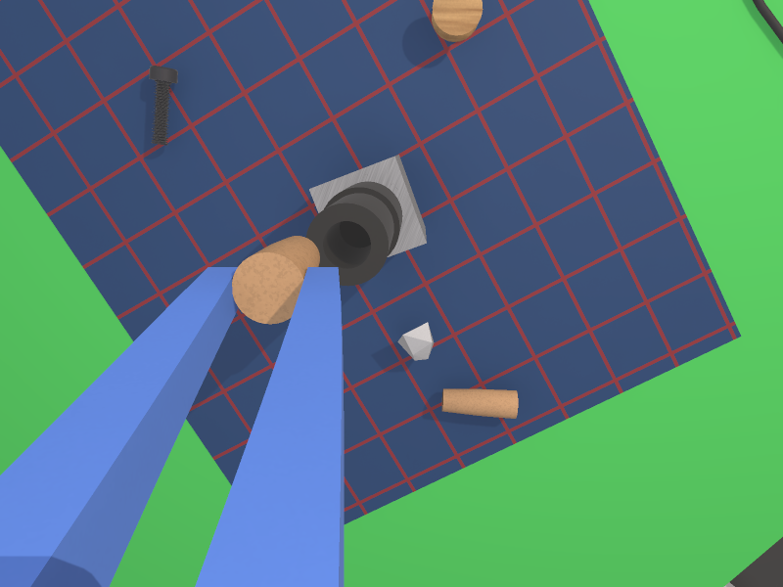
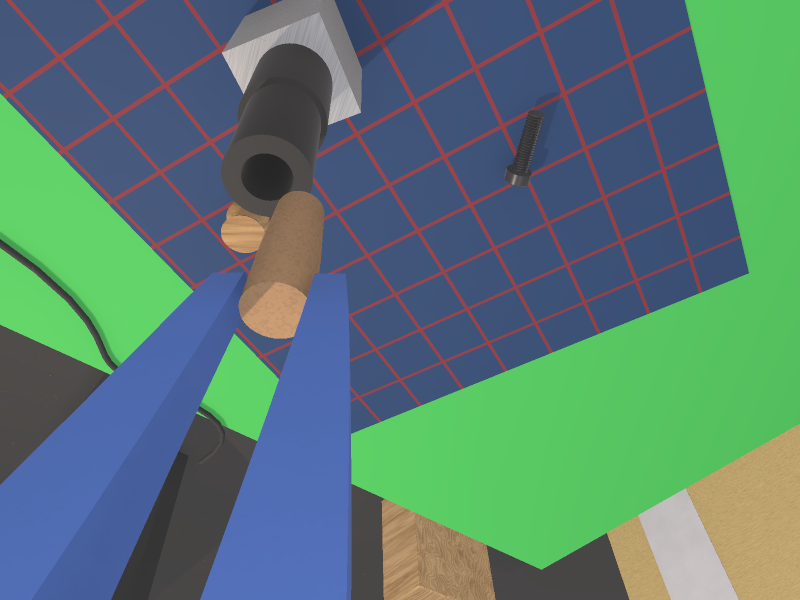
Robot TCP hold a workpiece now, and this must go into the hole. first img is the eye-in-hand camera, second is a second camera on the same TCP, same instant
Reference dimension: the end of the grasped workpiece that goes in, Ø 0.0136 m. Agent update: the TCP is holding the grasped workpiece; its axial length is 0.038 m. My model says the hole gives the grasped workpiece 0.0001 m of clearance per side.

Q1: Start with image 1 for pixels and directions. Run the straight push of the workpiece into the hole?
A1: No. Swing the workpiece's back end 3 degrees to the left, pivoting on its tip. Move the workpiece 10.5 mm to the right. Then guide it straight in.
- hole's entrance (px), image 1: (346, 245)
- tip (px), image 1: (297, 257)
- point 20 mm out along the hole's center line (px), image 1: (337, 257)
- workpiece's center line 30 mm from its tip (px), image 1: (275, 281)
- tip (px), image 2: (300, 211)
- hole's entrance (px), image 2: (267, 177)
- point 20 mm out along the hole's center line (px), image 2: (256, 215)
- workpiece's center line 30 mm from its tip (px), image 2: (281, 287)
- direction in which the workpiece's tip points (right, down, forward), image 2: [0.00, -0.63, 0.78]
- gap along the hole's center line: 19.1 mm
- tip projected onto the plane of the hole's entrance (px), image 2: (306, 176)
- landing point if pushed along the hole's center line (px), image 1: (310, 246)
